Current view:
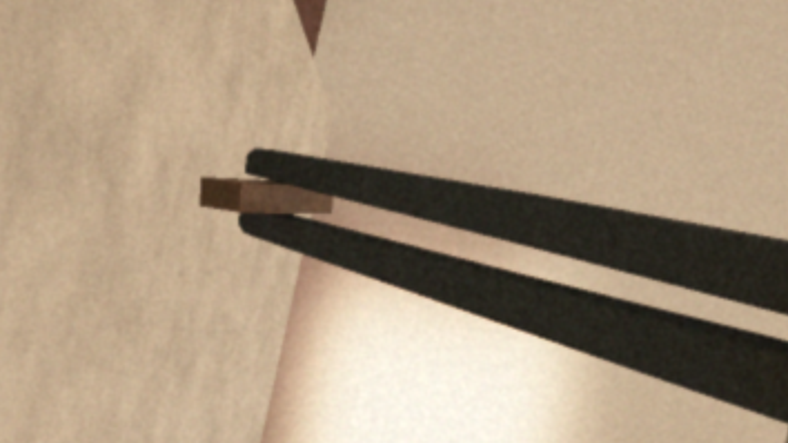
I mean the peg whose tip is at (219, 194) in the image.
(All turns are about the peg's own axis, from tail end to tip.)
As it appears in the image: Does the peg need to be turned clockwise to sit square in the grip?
yes
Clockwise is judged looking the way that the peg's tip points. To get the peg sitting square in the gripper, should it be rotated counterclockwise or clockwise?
counterclockwise
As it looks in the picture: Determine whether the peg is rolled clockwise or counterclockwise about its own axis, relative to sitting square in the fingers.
counterclockwise
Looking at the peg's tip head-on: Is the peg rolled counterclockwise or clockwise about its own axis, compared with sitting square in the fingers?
counterclockwise
